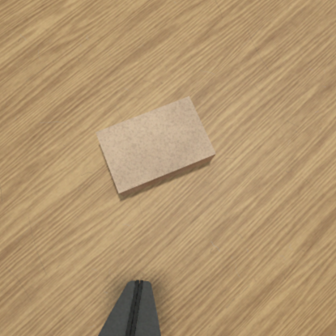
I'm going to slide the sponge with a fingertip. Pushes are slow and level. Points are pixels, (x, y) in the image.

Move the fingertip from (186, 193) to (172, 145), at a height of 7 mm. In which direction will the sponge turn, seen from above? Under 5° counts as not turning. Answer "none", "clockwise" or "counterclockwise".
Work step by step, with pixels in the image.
In the image, it goes mostly up.
The center of mass is at (155, 146).
The push's line passes right of the center of mass.
Pushing up, right of the center of mass, turns it counterclockwise.
Answer: counterclockwise
